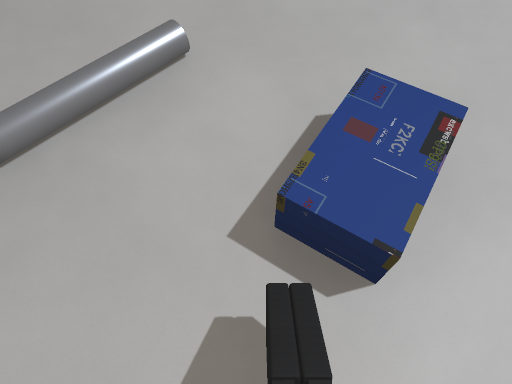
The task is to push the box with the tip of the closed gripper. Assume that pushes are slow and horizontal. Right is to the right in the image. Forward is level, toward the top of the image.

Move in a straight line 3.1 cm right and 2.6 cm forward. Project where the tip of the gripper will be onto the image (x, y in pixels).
(368, 238)

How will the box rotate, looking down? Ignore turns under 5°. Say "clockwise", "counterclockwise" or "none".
counterclockwise

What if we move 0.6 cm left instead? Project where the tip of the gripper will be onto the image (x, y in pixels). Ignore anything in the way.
(271, 310)

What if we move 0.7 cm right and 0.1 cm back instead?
(310, 313)

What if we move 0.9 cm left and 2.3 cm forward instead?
(259, 245)

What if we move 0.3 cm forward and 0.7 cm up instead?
(289, 295)

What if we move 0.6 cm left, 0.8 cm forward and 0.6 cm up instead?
(269, 280)

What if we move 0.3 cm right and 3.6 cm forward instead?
(290, 214)
